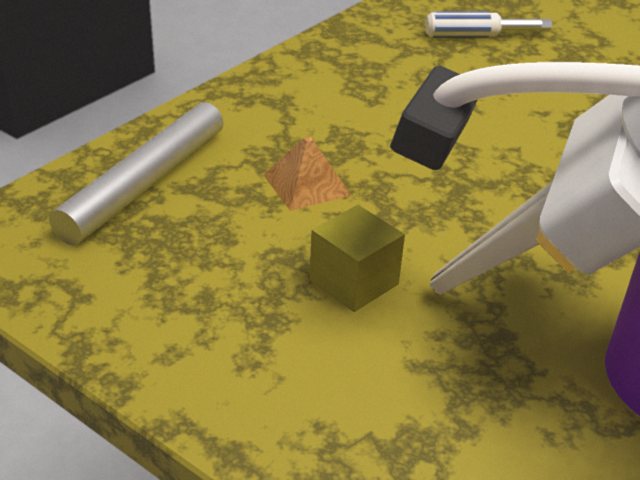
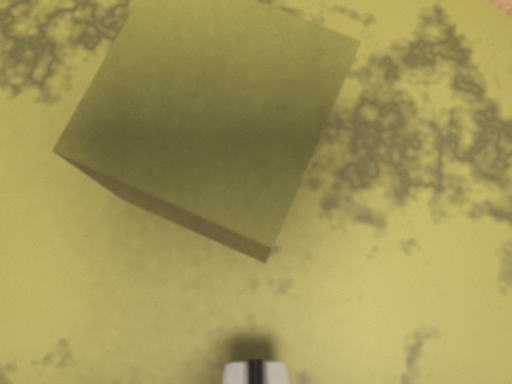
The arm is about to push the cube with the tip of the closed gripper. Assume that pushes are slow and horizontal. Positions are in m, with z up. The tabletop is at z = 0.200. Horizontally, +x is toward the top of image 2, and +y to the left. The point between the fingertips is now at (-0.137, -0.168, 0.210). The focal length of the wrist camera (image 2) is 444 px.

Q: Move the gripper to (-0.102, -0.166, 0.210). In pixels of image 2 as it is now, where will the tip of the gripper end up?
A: (249, 204)

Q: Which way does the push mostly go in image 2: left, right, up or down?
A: up

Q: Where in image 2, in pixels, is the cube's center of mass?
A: (220, 134)

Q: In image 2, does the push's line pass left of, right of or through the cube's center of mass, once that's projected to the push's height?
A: Right of it

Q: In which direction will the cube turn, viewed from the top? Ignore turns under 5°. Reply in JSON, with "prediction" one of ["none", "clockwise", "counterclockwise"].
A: {"prediction": "counterclockwise"}
